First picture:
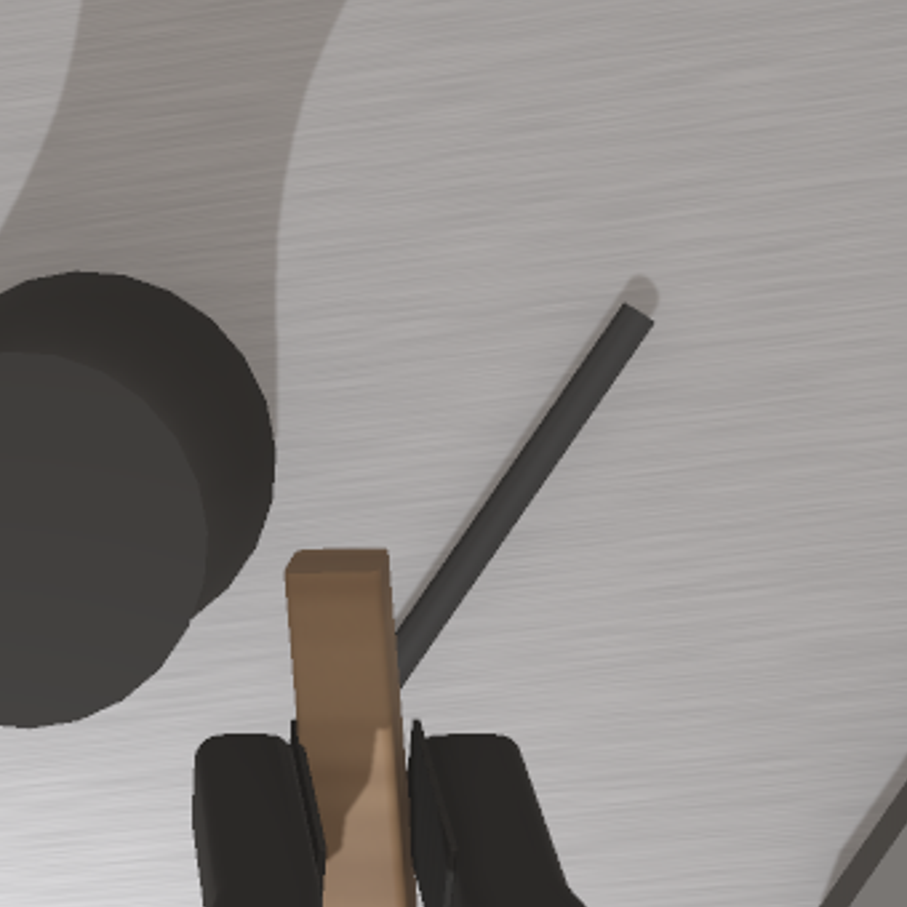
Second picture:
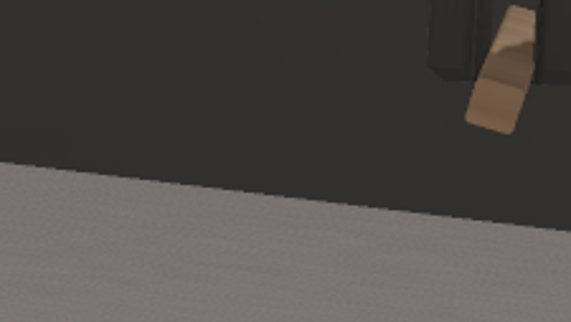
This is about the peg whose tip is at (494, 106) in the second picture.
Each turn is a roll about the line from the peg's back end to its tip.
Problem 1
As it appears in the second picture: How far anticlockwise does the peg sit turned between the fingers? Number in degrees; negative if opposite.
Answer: -17
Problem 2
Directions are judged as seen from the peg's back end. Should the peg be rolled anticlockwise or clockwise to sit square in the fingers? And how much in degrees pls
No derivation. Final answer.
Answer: 17° clockwise
